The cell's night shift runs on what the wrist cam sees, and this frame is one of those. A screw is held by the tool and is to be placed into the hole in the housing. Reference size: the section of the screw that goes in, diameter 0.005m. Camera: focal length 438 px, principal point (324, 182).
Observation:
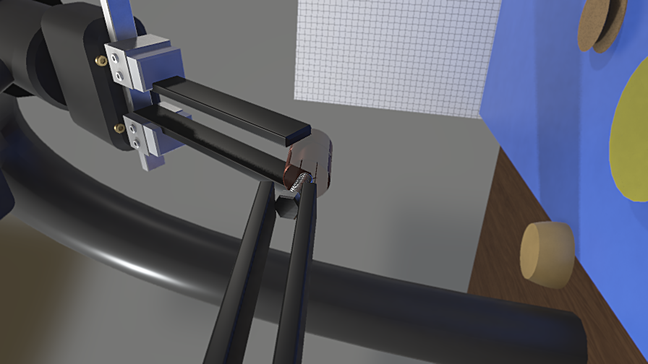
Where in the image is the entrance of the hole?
(306, 180)
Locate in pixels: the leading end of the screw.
(306, 179)
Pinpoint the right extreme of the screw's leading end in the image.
(312, 180)
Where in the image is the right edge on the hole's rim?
(315, 181)
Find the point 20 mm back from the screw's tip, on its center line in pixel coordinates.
(286, 208)
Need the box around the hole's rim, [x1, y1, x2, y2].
[297, 172, 315, 187]
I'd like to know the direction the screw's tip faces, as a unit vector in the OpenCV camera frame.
[0.24, -0.43, 0.87]
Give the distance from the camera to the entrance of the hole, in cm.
14.8 cm
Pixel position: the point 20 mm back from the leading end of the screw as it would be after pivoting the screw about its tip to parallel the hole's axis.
(300, 215)
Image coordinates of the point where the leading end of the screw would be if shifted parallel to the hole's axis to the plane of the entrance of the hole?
(306, 174)
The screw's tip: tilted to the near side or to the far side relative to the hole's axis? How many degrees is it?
far side, 5°
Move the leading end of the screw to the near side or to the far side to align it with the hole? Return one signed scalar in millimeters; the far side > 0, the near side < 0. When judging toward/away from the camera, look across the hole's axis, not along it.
2
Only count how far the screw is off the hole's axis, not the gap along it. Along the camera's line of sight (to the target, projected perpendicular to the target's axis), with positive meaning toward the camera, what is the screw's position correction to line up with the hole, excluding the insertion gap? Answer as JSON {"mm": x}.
{"mm": -2}
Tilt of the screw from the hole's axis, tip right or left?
right
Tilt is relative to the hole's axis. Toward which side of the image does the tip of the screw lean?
Right
